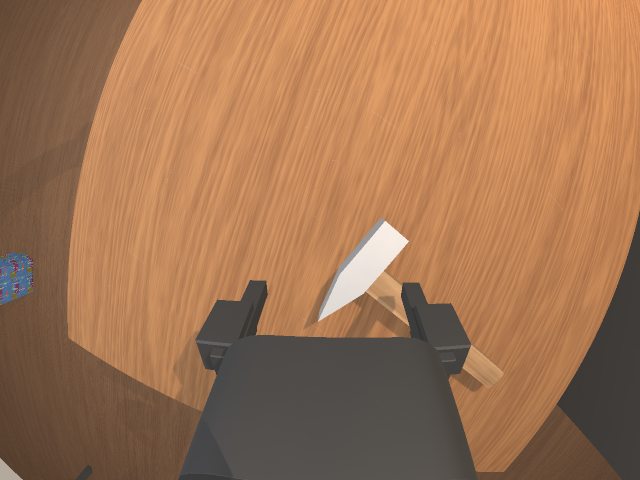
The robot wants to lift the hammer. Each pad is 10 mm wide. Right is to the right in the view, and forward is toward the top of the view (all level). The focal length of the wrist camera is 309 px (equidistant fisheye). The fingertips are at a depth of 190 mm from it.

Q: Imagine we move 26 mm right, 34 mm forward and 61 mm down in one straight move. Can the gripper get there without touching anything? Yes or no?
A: No

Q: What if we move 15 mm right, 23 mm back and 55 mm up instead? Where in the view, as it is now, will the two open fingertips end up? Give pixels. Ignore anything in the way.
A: [277, 366] and [447, 365]
